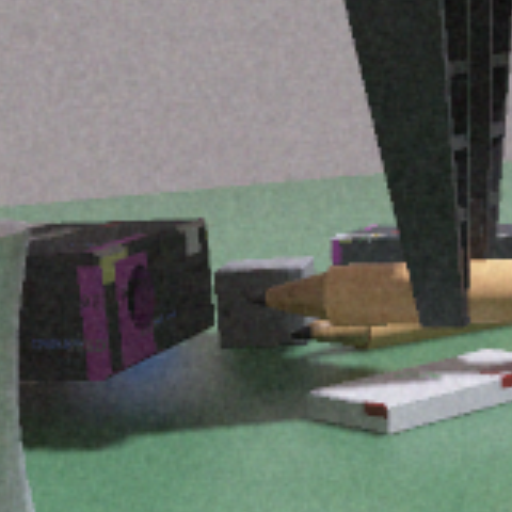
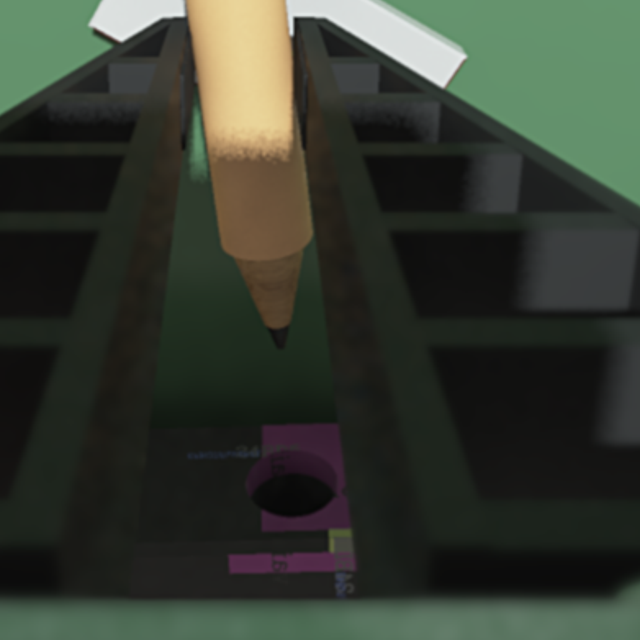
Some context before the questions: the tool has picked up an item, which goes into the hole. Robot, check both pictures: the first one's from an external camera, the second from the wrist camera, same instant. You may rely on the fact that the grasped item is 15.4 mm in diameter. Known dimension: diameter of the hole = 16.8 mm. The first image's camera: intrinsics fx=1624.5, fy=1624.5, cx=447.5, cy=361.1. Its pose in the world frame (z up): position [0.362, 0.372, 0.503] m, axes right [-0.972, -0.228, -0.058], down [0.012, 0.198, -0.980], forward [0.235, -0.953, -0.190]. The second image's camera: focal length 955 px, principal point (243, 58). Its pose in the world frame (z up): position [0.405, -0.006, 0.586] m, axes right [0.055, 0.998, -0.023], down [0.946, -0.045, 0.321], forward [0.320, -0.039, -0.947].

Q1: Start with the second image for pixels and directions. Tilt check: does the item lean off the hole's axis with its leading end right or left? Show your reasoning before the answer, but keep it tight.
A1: Leading end at (281, 347)
50 mm back along its center line: (246, 79)
If it were straight, that would be at (267, 78)
The difference has a component of 21.2 px left
At about 6.33 px/mm, that's 21.2 / 6.33 = 3.3 mm
Its rear end leans asin(3.3 / 50) = 4° that way, so its leading end points right
Final answer: Right

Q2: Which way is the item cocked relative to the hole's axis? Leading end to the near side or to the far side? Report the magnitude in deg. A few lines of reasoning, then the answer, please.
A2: If it were straight, the item would be seen about 54° from end-on
It's seen about 55° from end-on
Its rear end leans 55 - 54 = 1° to the far side, so its leading end points to the near side
Final answer: Near side, 1°

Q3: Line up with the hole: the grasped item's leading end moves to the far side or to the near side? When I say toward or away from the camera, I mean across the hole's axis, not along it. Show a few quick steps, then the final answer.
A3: The second image: leading end at (281, 347), hole at (292, 482)
The first image: leading end at (247, 298), hole at (141, 297)
Let g be the gap along the axis, d the offset away from the second image's camera, and s the offset to the right in the second image
s ≈ -0.8 mm
In the second image it looks 21.6 mm out along the axis: 0.74 g + 0.68 d = 21.6
In the first image it looks 1.0 mm across the axis (down is positive): 0.99 d + 0.16 s = 1.0
Solving: g = 28.1 mm, d = 1.1 mm
Final answer: Near side
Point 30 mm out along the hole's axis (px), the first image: (252, 294)
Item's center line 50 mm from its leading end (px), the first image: (443, 292)
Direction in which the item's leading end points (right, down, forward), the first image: [-0.99, 0.02, 0.17]
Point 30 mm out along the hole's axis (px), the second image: (285, 342)
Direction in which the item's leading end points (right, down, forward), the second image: [0.12, 0.94, 0.31]
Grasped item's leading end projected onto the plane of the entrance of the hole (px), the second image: (287, 477)
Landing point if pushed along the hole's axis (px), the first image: (142, 301)

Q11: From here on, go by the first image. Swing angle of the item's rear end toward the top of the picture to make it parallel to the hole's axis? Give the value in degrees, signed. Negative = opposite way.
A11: 0
